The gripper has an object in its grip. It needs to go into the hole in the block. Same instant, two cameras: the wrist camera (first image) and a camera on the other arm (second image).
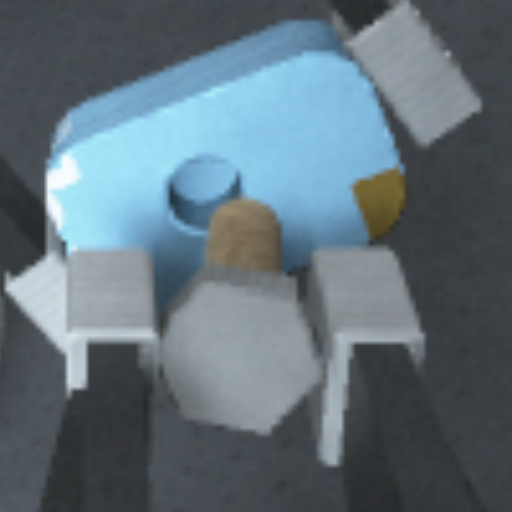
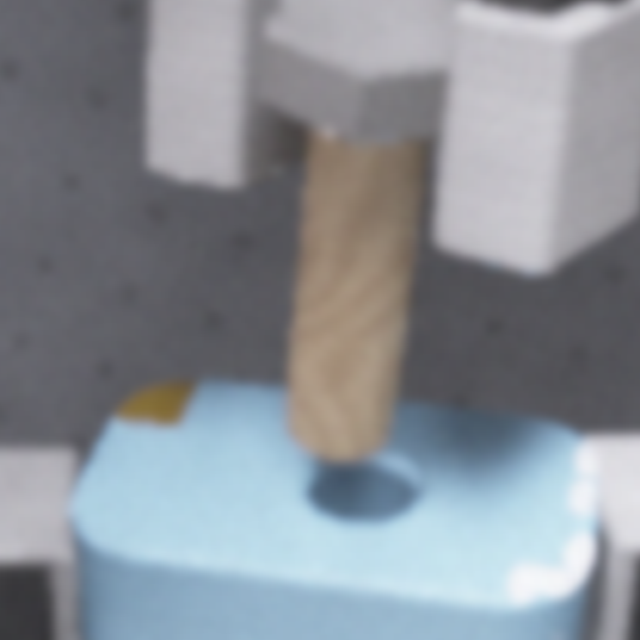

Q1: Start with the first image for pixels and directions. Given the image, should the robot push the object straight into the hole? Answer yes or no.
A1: No. Swing the object's tail end 5 deg right, pivoting on its leading end. Move the object 3.7 mm left and 4.3 mm closer to the camera. Then slide it straight in.
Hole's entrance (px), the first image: (205, 196)
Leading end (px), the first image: (244, 232)
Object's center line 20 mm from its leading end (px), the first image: (240, 301)
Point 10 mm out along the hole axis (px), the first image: (209, 228)
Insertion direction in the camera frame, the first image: [0.08, -0.38, 0.92]
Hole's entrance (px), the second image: (361, 486)
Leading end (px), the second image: (338, 427)
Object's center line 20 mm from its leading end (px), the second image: (363, 201)
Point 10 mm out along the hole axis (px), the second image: (365, 374)
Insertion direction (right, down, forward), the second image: [0.05, 0.83, 0.56]
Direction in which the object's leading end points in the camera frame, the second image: [-0.02, 0.79, 0.61]
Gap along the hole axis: 1.8 mm
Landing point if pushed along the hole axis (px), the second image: (337, 445)
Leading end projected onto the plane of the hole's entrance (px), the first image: (243, 226)
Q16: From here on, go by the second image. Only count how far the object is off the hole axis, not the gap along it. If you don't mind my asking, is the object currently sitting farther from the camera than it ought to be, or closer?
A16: farther
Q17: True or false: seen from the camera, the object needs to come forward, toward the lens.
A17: True
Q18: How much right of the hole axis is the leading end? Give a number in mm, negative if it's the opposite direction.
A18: -1.9
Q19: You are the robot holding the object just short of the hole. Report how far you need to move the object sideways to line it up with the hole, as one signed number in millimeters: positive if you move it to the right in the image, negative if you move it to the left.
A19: +1.9 mm
